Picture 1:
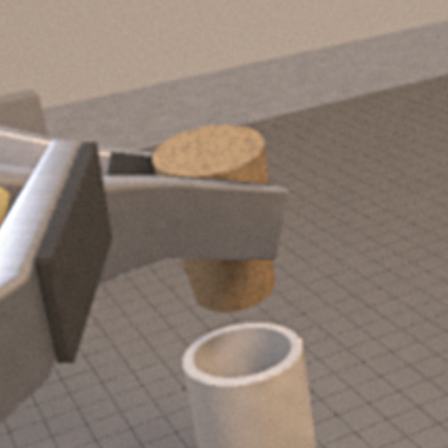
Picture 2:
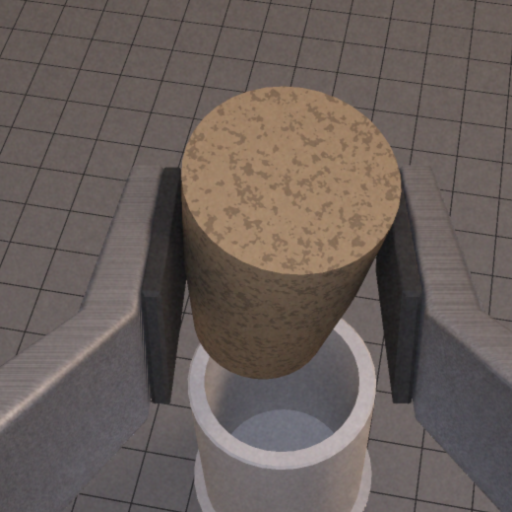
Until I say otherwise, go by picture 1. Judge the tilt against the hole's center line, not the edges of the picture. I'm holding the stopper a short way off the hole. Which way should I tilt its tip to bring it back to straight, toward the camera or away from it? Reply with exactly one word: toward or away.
toward

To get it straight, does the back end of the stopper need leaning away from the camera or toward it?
Away from the camera

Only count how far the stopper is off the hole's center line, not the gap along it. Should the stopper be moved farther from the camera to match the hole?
No

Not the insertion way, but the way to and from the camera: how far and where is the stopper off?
3.9 mm too far from the camera

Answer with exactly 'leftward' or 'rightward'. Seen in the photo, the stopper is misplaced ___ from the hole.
rightward

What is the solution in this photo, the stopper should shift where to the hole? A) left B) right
A

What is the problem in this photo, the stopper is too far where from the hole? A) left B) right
B
